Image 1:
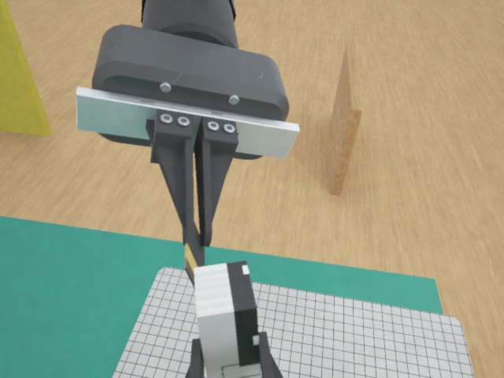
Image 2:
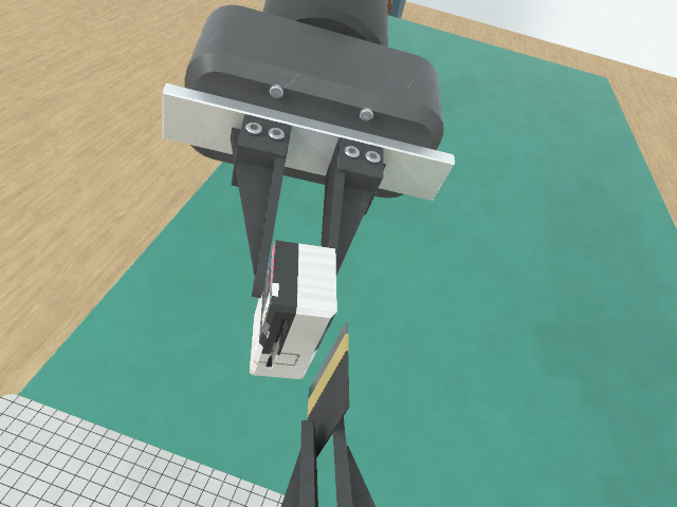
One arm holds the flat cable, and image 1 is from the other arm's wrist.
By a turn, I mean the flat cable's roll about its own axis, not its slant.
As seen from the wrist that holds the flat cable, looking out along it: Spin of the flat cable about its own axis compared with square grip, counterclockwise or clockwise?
clockwise
